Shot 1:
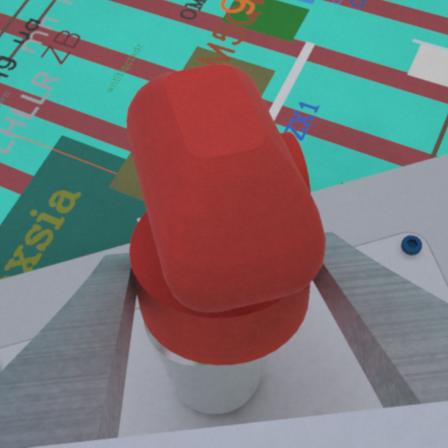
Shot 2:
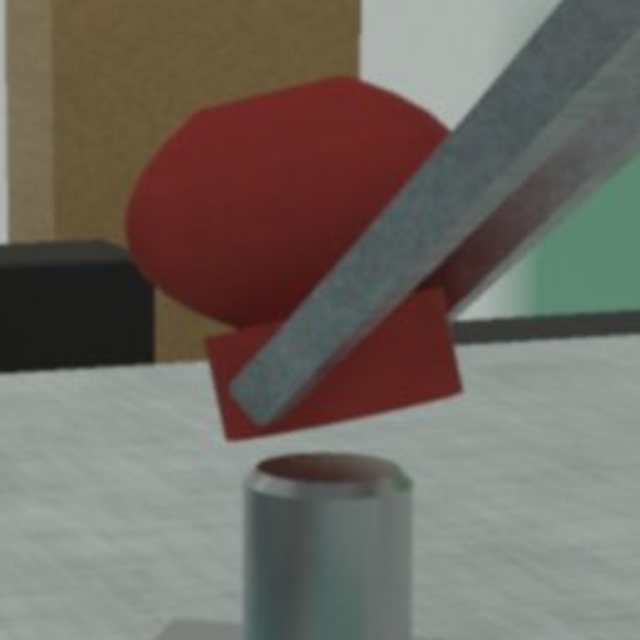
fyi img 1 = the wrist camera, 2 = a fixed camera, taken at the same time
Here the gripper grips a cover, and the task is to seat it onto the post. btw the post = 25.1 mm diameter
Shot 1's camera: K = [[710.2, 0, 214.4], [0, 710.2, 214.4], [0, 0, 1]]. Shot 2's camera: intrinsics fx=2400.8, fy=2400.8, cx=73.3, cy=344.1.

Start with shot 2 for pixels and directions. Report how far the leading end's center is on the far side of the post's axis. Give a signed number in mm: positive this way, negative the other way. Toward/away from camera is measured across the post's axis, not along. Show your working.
Shot 2: leading end at (343, 417), post at (328, 467)
Shot 1: leading end at (223, 292), post at (197, 307)
Let g be the gap along the axis, d the offset away from shot 2's camera, and s the offset to the right in shot 2
s ≈ 2.2 mm
In shot 2 it looks 7.4 mm out along the axis: 0.98 g + 0.21 d = 7.4
In shot 1 it looks 6.2 mm across the axis (right is positive): 0.98 d + 0.18 s = 6.2
Solving: g = 6.3 mm, d = 5.9 mm
Answer: 5.9
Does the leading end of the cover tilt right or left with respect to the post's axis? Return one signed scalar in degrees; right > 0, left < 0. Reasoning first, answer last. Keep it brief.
Leading end at (343, 417)
30 mm back along its center line: (301, 219)
If it were straight, that would be at (346, 216)
The difference has a component of 44.7 px left
At about 6.82 px/mm, that's 44.7 / 6.82 = 6.6 mm
Its rear end leans asin(6.6 / 30) = 13° that way, so its leading end points right
Answer: 13
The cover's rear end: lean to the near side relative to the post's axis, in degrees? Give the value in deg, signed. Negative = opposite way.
-9
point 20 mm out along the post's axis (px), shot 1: (186, 269)
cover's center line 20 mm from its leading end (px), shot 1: (220, 228)
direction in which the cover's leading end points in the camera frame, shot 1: [0.05, 0.69, 0.72]
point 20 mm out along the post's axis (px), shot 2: (329, 332)
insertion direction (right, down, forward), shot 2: [0.01, 0.99, 0.16]
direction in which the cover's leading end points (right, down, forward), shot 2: [0.21, 0.98, -0.01]
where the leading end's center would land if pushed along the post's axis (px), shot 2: (343, 459)
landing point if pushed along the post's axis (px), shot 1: (226, 303)
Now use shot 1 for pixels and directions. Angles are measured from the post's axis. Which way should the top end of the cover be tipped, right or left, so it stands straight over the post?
It should be tipped left.
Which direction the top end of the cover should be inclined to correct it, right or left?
It should be inclined to the left.
